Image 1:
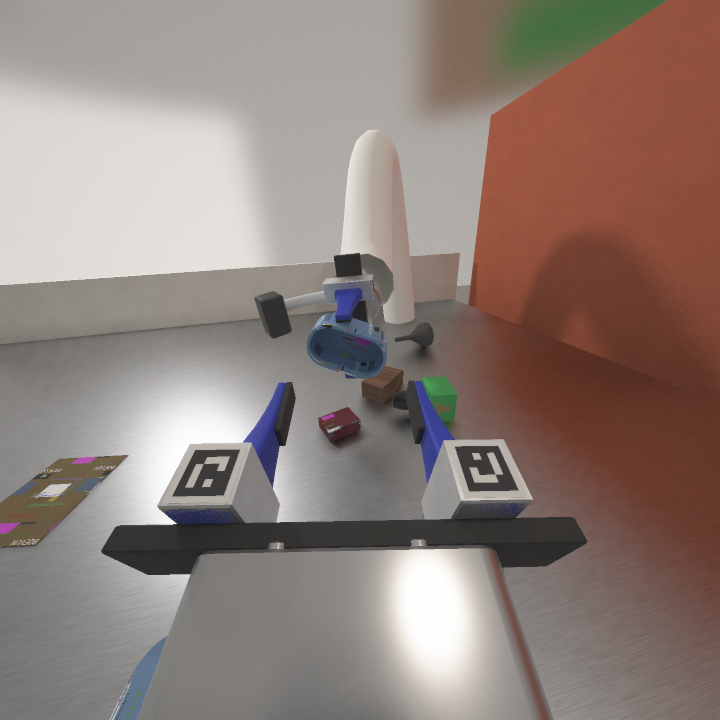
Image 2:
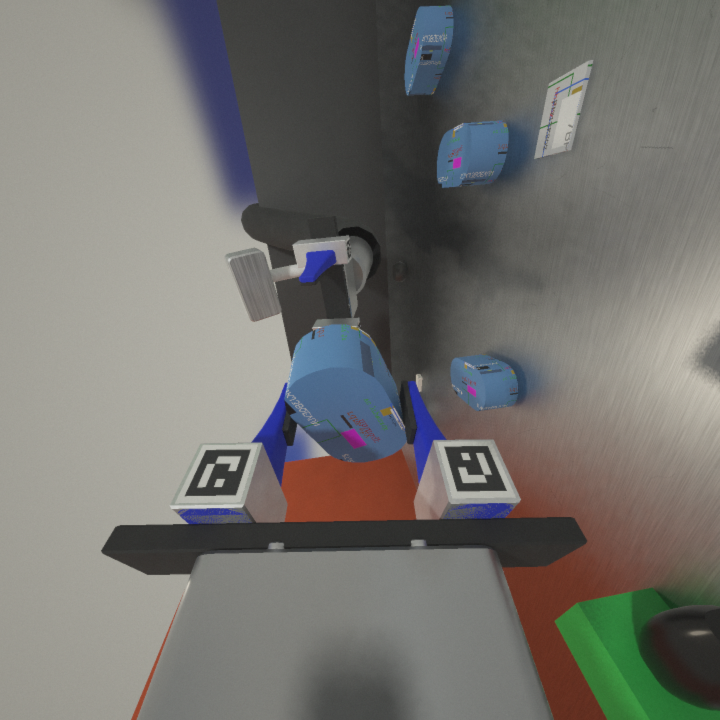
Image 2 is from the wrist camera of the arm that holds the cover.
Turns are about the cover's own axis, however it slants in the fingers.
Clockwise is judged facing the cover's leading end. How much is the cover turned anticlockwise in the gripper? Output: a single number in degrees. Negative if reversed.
-24
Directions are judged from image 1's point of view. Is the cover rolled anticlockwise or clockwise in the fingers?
clockwise
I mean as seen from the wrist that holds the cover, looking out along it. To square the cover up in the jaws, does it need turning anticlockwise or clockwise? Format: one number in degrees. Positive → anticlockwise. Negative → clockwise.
-24
